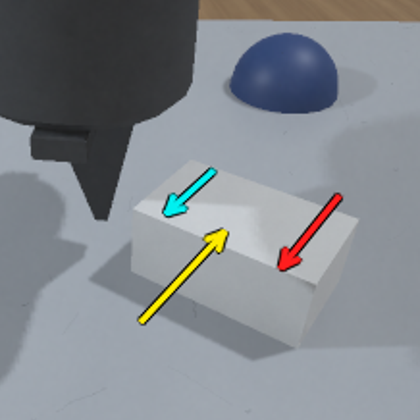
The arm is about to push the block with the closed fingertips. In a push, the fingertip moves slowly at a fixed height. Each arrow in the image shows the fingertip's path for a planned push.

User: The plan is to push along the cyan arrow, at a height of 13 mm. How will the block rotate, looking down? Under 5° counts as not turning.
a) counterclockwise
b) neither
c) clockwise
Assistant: a
